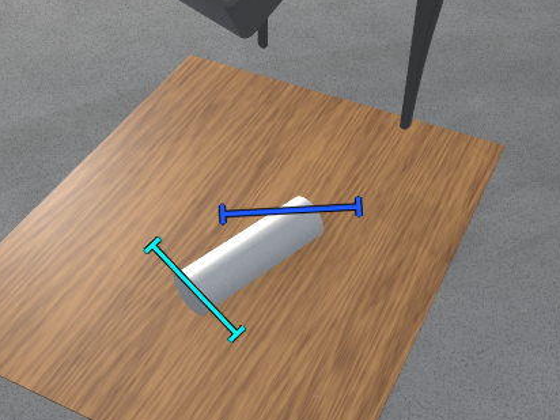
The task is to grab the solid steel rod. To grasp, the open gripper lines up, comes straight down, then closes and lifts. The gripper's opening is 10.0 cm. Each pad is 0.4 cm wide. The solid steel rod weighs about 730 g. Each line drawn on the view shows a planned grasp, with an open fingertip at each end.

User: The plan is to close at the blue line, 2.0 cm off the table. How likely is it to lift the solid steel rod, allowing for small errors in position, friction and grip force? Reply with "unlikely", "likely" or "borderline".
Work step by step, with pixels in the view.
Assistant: Open fingertips: (222, 214) and (358, 206)
Way in: clear.
The fingers overlap it by 1.3 cm from their tips.
They meet a corner or a slope.
That's too steep for friction to hold.
Answer: unlikely
